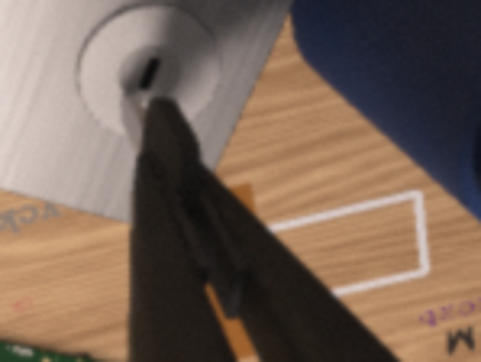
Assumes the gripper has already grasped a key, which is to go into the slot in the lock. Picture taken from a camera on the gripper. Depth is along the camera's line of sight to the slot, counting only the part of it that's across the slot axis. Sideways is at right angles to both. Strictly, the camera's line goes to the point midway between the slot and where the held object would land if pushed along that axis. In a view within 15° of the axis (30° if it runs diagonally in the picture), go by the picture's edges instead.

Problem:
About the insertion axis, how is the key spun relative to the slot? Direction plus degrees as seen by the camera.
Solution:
CCW 15.3°
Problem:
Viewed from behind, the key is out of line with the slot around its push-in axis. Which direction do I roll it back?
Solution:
Clockwise
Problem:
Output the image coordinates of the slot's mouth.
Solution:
(149, 74)
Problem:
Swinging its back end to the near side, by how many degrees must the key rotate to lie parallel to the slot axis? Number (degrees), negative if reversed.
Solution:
+2.0
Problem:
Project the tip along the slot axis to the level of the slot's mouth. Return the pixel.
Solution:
(122, 92)
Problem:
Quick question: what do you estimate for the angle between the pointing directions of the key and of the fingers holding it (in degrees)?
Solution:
0.0°
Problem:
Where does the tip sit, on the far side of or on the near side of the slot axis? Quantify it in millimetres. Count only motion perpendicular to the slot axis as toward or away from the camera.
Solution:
Far side, 1 mm
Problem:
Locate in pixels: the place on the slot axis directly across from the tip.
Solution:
(153, 80)
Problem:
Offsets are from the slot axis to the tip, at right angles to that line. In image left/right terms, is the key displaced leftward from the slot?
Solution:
Yes
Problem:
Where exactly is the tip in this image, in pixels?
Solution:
(126, 99)
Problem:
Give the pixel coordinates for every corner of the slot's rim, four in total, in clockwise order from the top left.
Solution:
(150, 56), (162, 59), (148, 91), (136, 88)
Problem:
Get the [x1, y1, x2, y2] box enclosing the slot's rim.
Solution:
[136, 56, 162, 91]
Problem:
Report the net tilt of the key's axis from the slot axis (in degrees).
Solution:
2.7°
